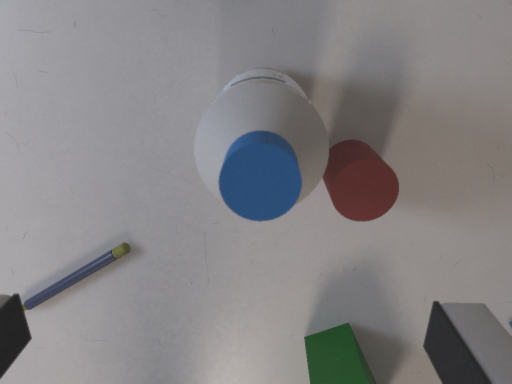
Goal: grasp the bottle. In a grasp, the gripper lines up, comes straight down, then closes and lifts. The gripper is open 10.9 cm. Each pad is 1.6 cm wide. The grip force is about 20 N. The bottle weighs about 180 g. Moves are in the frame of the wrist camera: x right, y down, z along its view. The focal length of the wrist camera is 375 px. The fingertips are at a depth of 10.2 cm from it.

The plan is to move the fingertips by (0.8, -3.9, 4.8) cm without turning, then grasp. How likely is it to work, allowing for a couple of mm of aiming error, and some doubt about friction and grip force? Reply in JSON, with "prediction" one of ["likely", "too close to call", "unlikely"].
{"prediction": "likely"}
